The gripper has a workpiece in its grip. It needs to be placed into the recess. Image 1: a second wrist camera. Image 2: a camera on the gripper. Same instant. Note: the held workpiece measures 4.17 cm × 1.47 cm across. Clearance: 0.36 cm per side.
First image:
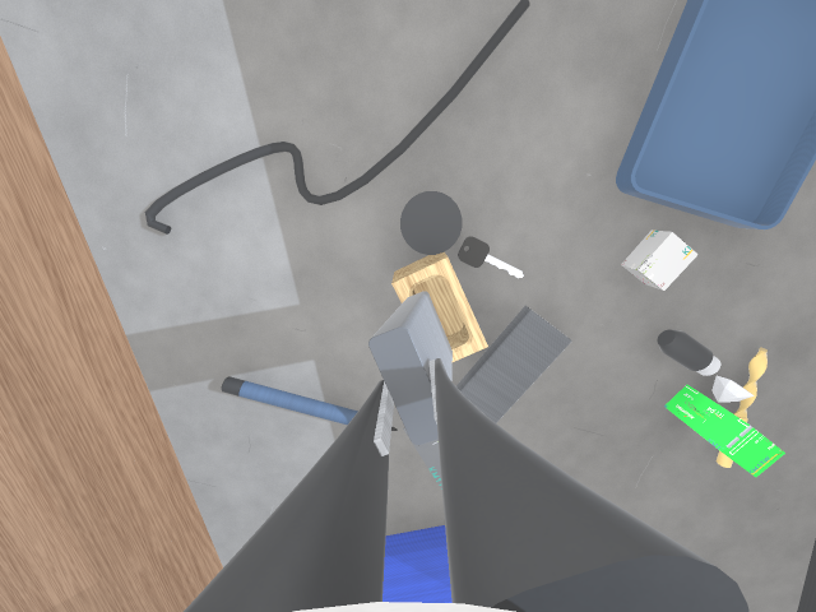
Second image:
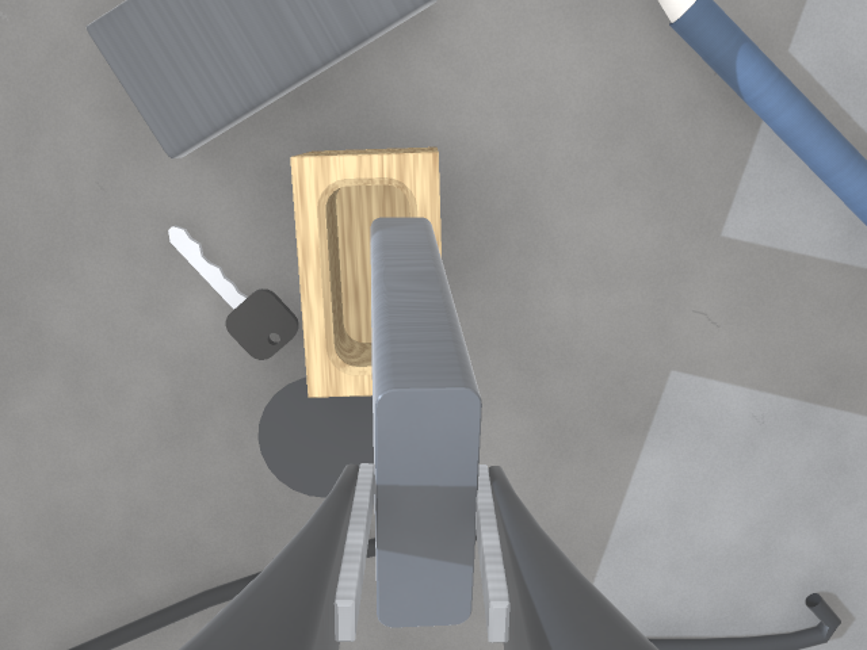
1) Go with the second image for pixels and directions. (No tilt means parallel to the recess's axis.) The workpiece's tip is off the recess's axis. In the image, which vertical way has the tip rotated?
Up
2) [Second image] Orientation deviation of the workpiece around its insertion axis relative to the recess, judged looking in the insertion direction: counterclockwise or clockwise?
clockwise
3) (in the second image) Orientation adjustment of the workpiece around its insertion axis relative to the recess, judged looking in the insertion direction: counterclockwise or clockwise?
counterclockwise
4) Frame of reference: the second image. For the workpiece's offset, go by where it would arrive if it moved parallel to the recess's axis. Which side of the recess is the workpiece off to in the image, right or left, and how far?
Right, 8 mm
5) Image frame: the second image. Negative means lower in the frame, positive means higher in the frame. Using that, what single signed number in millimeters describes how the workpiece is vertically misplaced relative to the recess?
-2 mm
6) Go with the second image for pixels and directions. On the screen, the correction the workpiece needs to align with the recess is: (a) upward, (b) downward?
(a) upward
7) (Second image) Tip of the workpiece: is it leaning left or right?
Left.
